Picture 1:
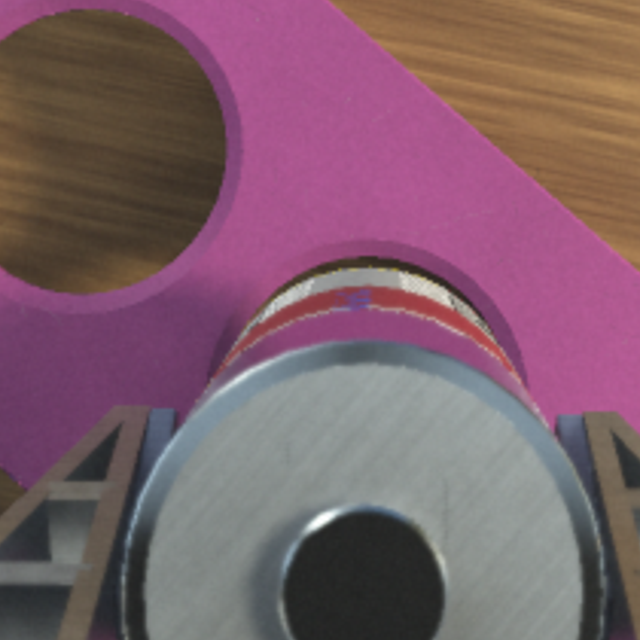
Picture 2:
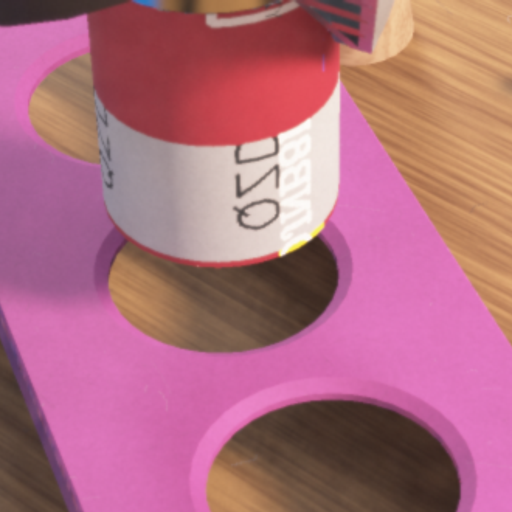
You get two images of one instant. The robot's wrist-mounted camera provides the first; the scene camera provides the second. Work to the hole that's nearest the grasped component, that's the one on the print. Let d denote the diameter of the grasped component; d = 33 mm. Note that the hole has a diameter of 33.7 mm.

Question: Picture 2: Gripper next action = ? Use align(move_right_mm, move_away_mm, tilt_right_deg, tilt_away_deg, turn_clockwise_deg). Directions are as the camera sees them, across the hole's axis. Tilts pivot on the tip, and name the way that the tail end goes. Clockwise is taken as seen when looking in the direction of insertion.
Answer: align(-0.2, -0.2, 0, 0, 0)
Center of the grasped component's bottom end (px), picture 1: (366, 425)
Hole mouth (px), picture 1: (367, 405)
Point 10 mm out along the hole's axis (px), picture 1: (366, 421)
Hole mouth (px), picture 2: (223, 267)
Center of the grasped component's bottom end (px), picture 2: (221, 191)
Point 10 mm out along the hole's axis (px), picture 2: (220, 214)
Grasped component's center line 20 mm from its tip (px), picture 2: (216, 75)
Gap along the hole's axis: 0.0139 m
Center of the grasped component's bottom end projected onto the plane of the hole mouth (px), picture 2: (224, 266)
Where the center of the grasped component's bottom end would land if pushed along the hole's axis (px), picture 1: (367, 403)

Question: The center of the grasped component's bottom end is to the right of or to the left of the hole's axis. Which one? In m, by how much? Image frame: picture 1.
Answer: 0.0000 m
